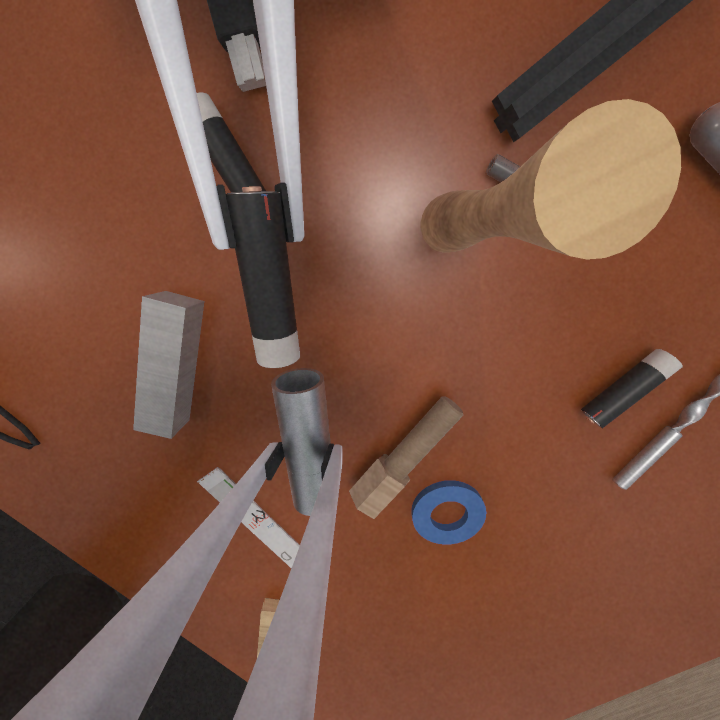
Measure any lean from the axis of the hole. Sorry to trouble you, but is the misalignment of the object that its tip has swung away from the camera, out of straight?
Yes

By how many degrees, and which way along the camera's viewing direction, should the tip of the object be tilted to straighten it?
2.3° toward the camera

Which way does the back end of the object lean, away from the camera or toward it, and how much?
Toward the camera, 2.3 degrees.

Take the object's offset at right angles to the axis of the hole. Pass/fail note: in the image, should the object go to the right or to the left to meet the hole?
To the right

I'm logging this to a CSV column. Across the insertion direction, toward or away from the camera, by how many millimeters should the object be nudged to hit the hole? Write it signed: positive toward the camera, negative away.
1.5
